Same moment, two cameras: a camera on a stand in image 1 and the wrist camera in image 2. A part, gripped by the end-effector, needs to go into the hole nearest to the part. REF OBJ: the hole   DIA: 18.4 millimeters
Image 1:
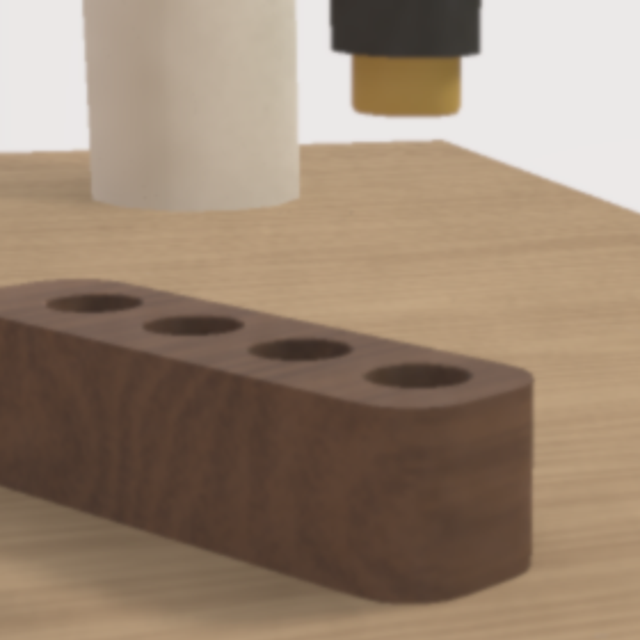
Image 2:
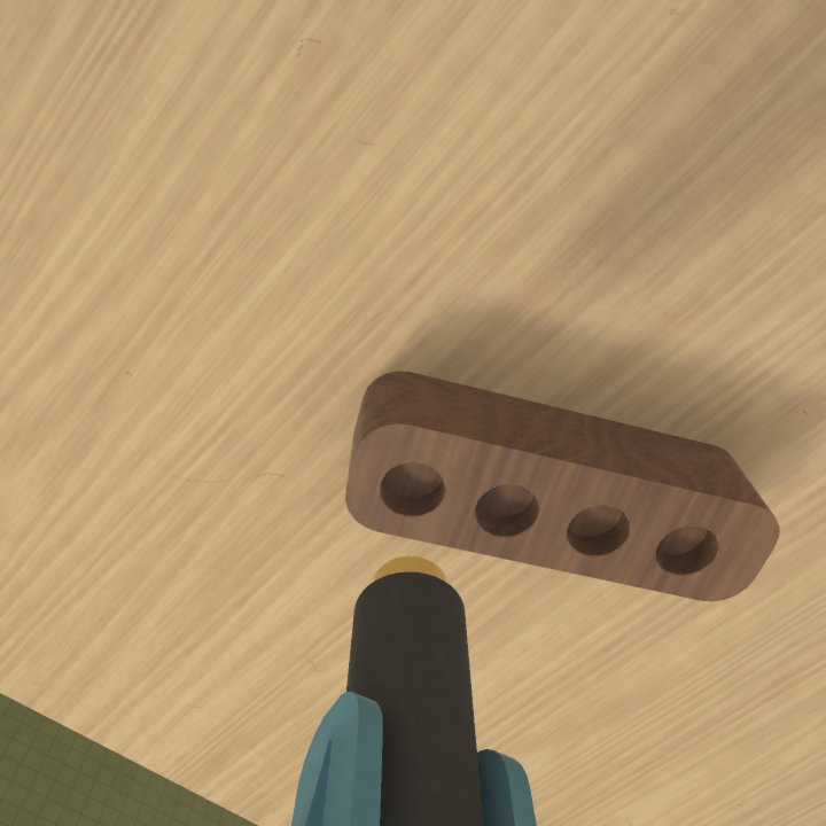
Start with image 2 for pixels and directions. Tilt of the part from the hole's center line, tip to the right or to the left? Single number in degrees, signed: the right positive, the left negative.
0
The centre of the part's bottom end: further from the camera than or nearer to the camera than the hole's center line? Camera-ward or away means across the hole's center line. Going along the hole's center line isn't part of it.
Nearer
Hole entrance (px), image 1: (417, 375)
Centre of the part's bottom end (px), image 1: (406, 111)
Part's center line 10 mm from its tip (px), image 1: (406, 48)
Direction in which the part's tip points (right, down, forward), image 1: [-0.03, 0.95, 0.31]
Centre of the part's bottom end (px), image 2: (409, 584)
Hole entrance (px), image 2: (412, 490)
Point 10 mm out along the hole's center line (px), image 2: (412, 511)
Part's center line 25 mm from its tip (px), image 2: (409, 669)
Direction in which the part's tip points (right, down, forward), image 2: [0.00, -0.48, 0.88]
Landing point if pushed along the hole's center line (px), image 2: (410, 476)
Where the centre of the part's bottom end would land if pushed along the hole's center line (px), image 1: (408, 381)
